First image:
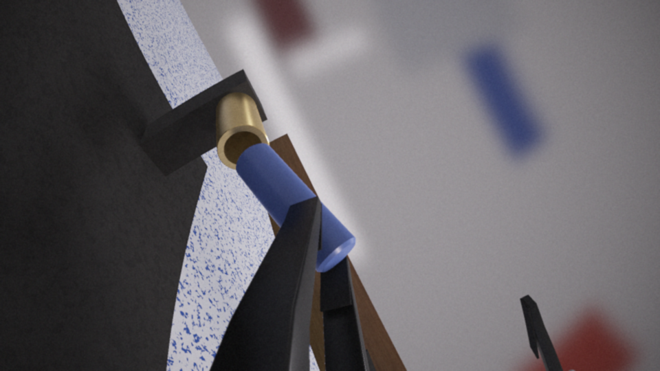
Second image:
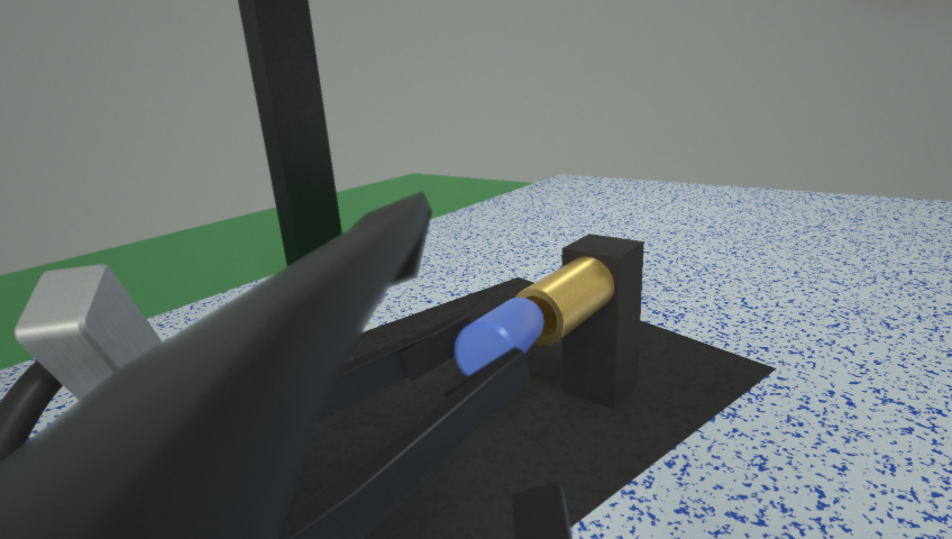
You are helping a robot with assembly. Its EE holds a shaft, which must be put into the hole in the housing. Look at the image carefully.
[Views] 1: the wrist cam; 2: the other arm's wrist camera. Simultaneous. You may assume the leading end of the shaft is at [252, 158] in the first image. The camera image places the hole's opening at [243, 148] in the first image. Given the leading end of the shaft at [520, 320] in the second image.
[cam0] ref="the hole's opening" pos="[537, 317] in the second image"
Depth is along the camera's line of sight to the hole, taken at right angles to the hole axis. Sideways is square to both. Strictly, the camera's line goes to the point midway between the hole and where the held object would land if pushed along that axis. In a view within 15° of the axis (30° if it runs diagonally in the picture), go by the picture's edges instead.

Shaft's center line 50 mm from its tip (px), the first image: [304, 219]
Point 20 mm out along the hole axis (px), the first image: [246, 165]
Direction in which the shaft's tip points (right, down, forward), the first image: [-0.64, -0.66, 0.39]
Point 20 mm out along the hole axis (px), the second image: [516, 331]
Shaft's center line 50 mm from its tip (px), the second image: [499, 339]
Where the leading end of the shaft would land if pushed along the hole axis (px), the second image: [536, 309]
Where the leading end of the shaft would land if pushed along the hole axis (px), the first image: [249, 145]

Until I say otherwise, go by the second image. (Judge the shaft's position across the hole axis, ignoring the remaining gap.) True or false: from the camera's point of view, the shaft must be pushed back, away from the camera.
True

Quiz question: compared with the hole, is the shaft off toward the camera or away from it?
Toward it

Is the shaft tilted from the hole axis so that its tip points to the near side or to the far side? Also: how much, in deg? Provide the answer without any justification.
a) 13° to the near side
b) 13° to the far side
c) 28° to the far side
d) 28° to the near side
c
